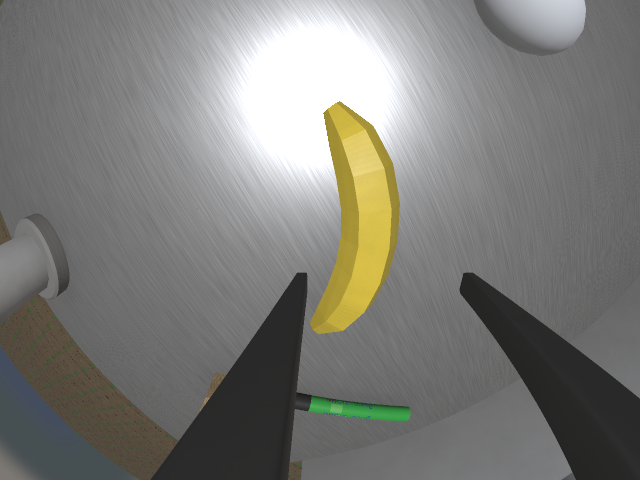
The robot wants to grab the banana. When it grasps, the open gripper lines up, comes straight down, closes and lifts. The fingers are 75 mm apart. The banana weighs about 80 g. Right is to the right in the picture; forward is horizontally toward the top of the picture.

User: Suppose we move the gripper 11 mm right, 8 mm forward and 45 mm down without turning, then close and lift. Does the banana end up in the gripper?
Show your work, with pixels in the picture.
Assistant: Open fingertips: (329, 234) and (447, 236)
Their height above the table: 8 mm
Way in: clear.
The fingers overlap it by 21 mm from their tips.
Width at the pads: 33 mm
Once gripped, the pads press on it head-on.
Weight: about 80 g
Center of mass: (358, 237), 7 mm horizontally from the middle of where it's gripped
The pads can hold that.
Answer: Yes

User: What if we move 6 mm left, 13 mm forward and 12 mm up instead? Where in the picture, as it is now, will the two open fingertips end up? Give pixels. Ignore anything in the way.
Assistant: (288, 266) and (466, 267)

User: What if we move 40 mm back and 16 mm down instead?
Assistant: (310, 329) and (434, 326)
